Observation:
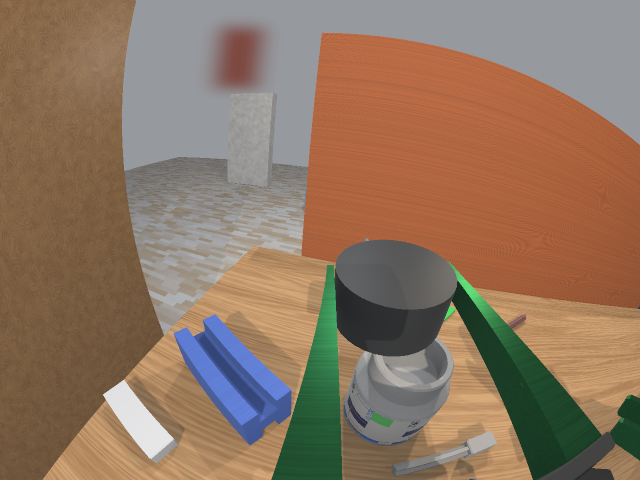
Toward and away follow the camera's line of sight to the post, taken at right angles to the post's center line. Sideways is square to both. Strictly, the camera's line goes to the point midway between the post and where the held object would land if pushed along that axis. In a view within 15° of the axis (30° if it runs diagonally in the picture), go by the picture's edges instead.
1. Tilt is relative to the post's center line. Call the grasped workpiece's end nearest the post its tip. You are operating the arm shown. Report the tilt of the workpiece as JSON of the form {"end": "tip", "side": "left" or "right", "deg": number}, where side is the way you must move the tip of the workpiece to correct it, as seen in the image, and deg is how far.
{"end": "tip", "side": "left", "deg": 3}

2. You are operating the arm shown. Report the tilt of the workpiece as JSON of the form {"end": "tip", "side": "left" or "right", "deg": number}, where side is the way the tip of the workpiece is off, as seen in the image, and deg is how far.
{"end": "tip", "side": "right", "deg": 3}

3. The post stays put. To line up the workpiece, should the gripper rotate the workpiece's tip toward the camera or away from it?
Rotate the tip 3° toward the camera.

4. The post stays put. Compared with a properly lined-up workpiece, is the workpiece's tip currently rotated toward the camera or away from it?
The tip is rotated 3° away from the camera.

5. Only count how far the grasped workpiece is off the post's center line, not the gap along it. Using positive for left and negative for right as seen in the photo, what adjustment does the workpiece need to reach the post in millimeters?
-22.6 mm

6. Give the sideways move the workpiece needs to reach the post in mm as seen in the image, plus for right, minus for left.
+22.6 mm

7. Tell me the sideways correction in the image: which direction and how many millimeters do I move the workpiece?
Right, 22.6 mm
